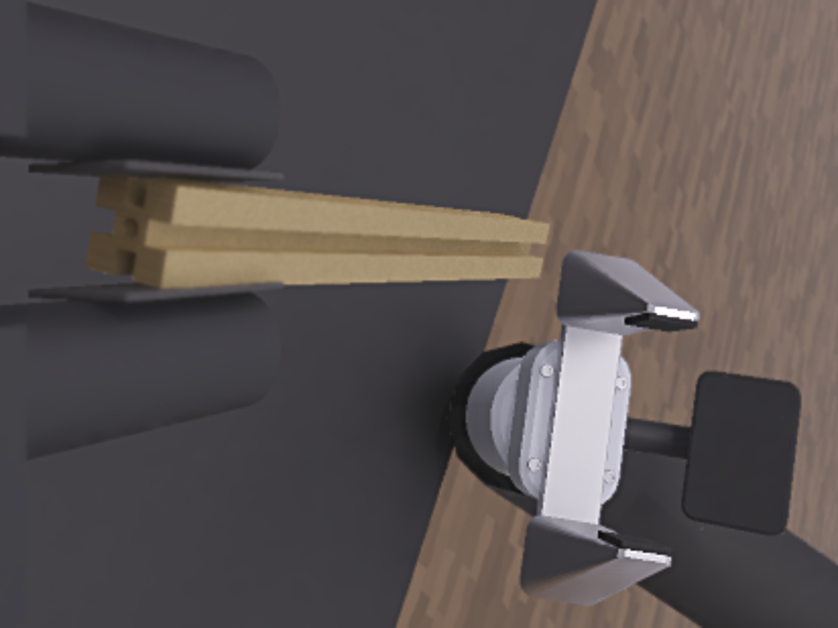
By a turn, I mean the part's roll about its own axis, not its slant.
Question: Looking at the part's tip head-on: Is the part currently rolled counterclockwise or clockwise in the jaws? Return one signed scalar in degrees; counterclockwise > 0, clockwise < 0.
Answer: 11
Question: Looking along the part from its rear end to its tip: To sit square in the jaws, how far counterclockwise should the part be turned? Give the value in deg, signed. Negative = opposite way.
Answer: 11
